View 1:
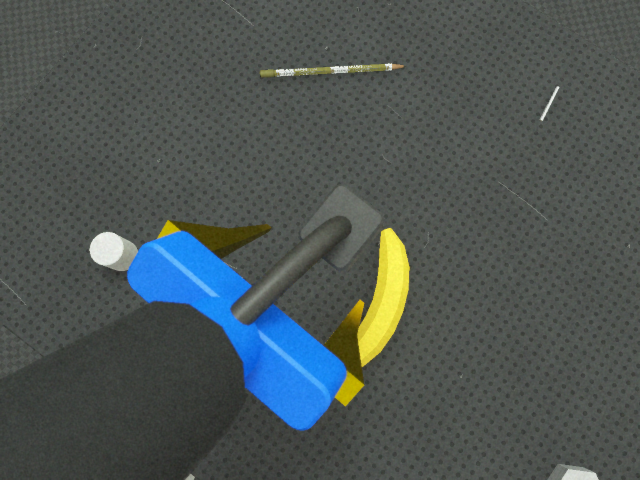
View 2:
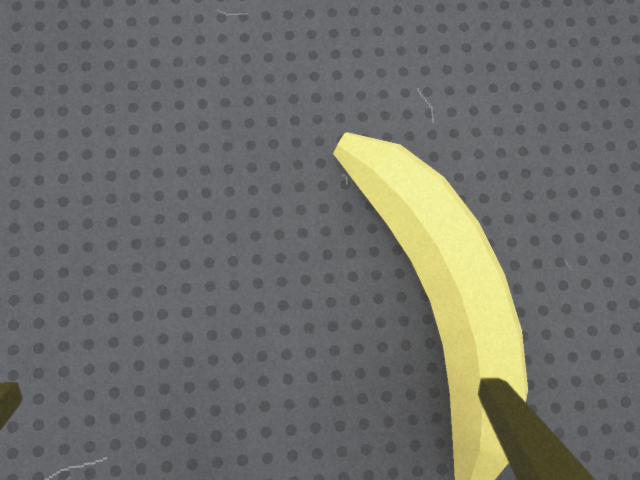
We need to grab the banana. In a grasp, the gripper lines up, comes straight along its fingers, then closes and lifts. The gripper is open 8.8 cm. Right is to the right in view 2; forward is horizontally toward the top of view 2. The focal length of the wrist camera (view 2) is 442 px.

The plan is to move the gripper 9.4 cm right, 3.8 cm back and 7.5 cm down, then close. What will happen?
It's held firmly, and lifts cleanly.
